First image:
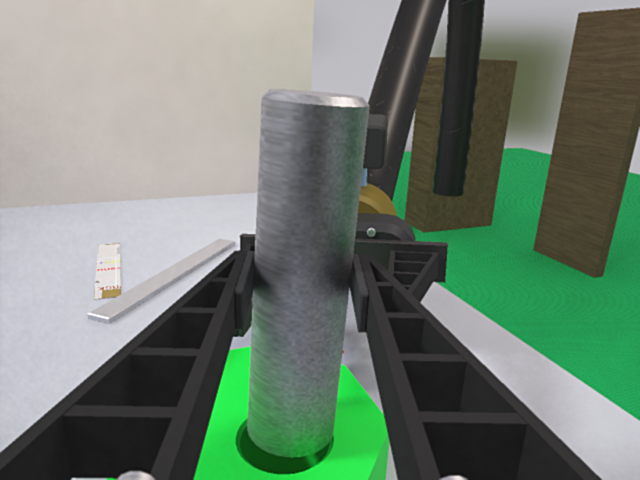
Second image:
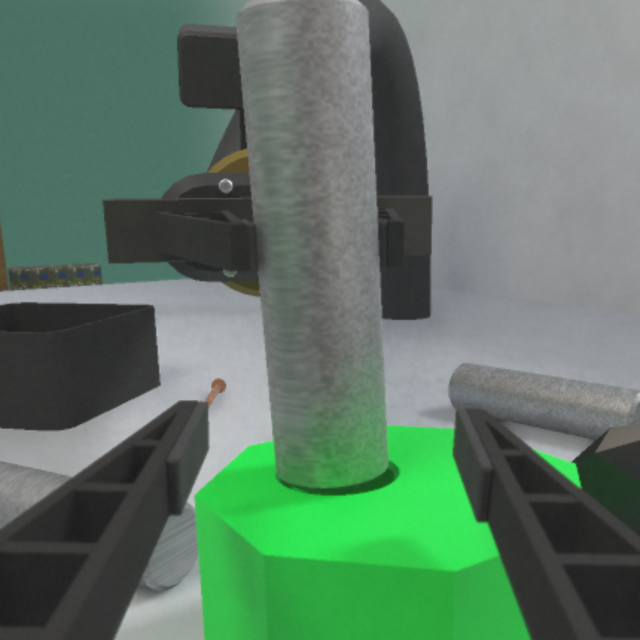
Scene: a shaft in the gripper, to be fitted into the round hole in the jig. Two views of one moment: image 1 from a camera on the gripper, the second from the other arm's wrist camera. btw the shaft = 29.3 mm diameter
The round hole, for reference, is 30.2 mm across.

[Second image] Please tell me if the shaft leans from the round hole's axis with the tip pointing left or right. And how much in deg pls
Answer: right, 2°
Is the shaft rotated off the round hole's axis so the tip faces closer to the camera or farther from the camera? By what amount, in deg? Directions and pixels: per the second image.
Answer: farther, 1°
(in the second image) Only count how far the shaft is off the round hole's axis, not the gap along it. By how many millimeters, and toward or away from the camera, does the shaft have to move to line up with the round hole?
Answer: 2.5 mm away from the camera.
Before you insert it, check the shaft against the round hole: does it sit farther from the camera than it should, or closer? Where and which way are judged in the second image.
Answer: Closer
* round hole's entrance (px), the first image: (285, 436)
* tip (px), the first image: (290, 430)
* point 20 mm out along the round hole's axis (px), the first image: (286, 386)
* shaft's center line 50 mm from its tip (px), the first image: (300, 297)
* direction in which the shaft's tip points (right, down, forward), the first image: [-0.08, 0.94, 0.32]
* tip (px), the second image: (332, 472)
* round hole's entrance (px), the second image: (337, 471)
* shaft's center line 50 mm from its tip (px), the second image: (319, 280)
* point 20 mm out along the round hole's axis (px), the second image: (336, 398)
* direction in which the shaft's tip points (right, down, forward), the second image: [0.05, 0.96, 0.26]
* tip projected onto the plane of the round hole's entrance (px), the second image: (332, 475)
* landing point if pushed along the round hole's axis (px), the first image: (290, 432)
